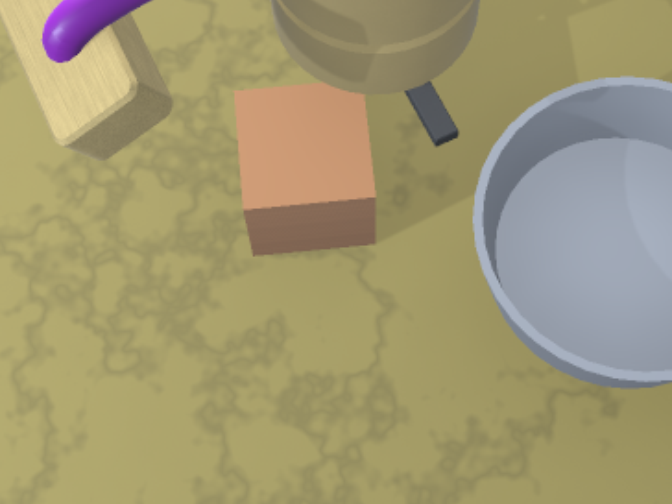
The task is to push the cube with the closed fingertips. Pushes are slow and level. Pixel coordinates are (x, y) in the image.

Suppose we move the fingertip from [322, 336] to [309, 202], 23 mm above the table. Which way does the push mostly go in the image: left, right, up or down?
up

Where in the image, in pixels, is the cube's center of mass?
[306, 169]

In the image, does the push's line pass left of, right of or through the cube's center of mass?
Through it

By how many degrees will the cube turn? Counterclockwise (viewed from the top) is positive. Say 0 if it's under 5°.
0
